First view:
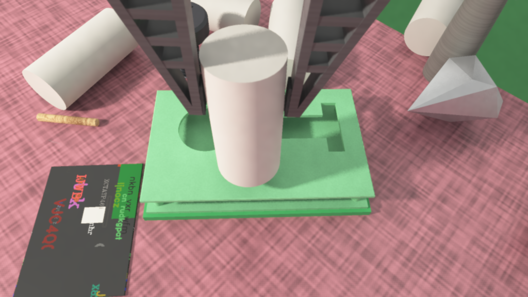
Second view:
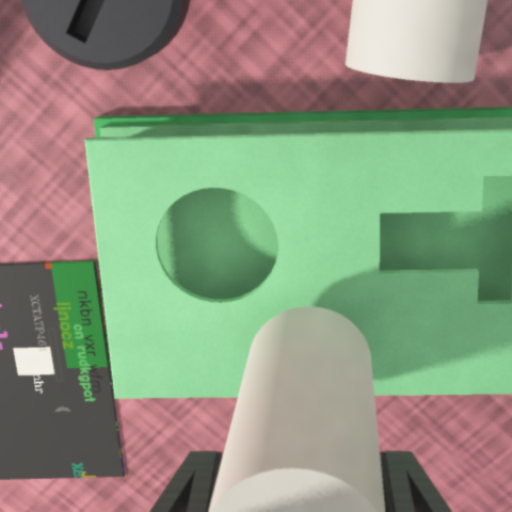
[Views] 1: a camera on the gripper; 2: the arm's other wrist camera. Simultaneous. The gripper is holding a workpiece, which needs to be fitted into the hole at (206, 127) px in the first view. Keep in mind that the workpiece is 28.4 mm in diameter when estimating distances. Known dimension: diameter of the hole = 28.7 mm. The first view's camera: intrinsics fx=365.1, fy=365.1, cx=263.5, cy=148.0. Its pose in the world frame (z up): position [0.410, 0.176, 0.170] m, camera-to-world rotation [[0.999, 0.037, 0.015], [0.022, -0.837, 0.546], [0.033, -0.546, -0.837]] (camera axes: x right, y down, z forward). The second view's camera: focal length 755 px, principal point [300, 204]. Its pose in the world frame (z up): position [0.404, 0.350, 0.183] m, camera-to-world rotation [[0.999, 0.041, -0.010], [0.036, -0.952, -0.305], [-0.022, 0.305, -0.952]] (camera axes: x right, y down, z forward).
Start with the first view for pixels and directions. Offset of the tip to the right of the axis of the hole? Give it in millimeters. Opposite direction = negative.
18.7
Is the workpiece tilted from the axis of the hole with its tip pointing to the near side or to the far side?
Near side
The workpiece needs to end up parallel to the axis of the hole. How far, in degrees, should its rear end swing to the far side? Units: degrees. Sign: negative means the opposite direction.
-3
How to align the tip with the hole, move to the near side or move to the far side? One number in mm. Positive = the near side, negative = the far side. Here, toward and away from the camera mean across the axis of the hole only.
-27.5
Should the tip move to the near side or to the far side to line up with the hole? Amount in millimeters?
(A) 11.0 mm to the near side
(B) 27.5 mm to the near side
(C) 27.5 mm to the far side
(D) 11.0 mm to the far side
C
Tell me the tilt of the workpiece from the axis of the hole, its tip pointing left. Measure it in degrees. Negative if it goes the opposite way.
-1
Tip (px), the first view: [248, 160]
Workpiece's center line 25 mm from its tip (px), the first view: [247, 125]
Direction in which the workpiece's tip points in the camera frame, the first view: [-0.01, 0.59, 0.81]
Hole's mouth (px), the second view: [216, 246]
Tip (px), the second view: [309, 363]
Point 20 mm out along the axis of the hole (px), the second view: [204, 280]
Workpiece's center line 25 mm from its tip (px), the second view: [305, 421]
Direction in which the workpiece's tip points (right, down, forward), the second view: [0.05, -0.26, 0.97]
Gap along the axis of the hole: 9.5 mm
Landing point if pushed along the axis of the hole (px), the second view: [310, 343]
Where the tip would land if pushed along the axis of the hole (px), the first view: [248, 170]
